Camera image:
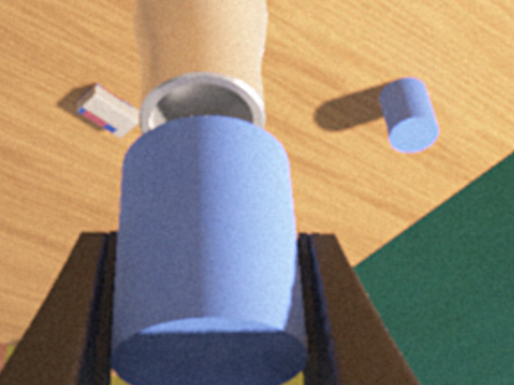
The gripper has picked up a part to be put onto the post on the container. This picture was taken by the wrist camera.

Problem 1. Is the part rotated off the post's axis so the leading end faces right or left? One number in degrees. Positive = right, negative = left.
0.1
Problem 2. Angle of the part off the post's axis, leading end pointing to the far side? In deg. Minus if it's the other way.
-4.9
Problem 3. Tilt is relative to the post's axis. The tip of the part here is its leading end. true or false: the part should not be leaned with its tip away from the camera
false
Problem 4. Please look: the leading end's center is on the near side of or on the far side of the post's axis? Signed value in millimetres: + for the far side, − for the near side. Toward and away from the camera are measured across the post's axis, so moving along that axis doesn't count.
-4.0
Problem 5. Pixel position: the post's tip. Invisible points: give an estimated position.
[202, 123]
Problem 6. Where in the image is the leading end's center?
[204, 170]
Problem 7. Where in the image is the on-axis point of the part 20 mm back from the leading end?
[207, 285]
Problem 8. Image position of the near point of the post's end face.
[200, 75]
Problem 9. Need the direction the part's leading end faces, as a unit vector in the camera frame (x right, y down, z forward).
[-0.03, -0.82, 0.58]
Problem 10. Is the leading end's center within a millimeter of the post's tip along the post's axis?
No
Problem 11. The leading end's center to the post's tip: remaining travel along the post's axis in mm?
14.7 mm
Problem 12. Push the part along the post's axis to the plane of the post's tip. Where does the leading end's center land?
[203, 105]
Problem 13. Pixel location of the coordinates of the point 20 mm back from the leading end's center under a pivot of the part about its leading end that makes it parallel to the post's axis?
[207, 278]
